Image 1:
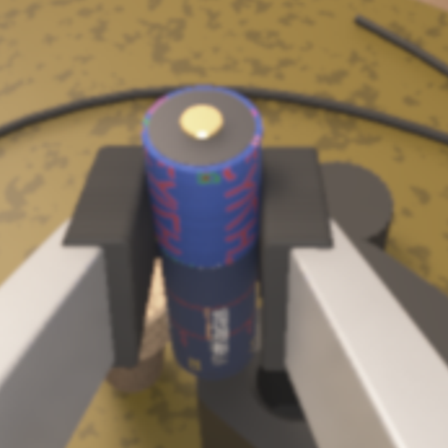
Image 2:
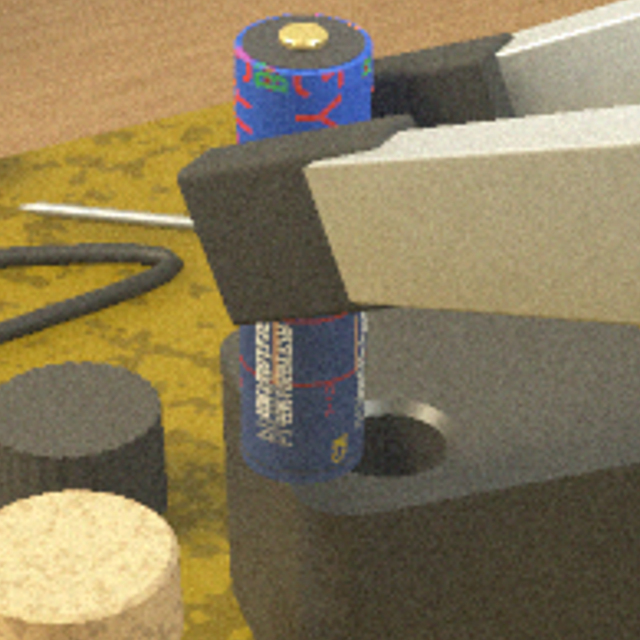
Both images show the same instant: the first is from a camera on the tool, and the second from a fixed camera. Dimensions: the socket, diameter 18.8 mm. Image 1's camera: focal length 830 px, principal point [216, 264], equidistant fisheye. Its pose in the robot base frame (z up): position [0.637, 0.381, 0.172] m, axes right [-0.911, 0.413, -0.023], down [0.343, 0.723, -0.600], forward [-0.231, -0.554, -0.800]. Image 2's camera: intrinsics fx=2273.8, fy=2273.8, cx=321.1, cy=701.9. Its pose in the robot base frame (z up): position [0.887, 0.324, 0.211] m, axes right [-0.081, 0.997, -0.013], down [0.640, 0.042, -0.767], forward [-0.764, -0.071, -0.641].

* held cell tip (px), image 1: [213, 342]
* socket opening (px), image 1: [298, 376]
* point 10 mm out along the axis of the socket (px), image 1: [301, 352]
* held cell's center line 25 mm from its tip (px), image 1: [209, 276]
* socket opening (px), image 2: [387, 436]
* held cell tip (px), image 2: [302, 451]
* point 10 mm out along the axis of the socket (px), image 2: [388, 382]
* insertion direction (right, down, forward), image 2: [0.01, 0.77, 0.64]
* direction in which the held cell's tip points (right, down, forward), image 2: [-0.01, 0.76, 0.65]
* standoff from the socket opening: 6.6 mm
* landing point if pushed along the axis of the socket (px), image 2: [302, 487]
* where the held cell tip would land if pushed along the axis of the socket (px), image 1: [214, 358]

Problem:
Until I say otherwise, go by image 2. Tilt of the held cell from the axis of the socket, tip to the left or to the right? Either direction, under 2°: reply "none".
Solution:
none

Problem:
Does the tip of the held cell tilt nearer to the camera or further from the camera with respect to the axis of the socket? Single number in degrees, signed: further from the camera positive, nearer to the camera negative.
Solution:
+1

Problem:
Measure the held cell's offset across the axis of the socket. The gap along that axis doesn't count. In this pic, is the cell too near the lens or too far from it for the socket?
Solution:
Too near

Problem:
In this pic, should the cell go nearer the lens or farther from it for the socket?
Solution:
Farther
